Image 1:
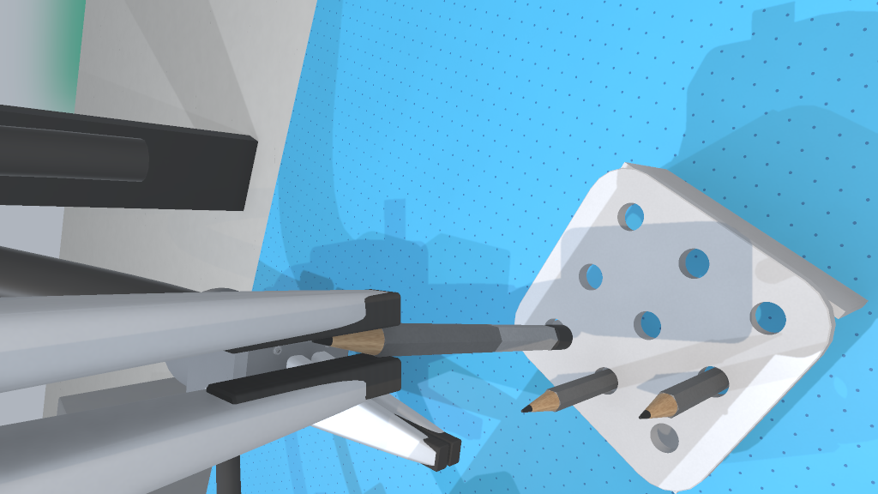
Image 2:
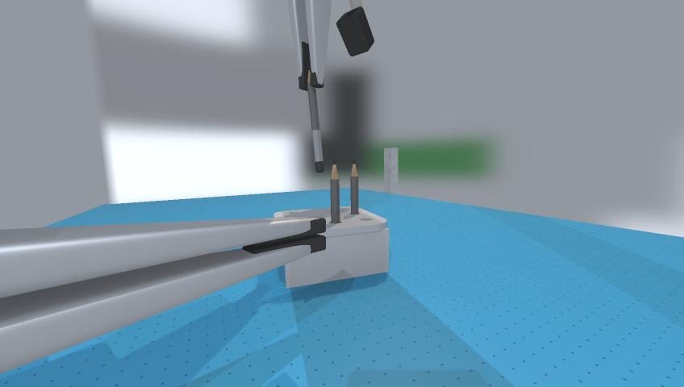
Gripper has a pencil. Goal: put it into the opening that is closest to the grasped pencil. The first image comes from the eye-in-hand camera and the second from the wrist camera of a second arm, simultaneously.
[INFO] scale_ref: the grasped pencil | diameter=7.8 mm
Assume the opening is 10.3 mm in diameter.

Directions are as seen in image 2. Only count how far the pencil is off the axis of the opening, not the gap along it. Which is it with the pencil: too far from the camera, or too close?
Too close to the camera, 6.1 mm.
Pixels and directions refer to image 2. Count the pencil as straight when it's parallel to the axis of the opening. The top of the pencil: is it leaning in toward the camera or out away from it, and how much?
Out away from the camera, 6 degrees
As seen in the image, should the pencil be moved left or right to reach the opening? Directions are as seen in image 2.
Right
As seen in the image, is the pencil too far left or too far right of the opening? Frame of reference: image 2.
Too far left
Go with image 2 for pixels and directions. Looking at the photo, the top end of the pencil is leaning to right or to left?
left
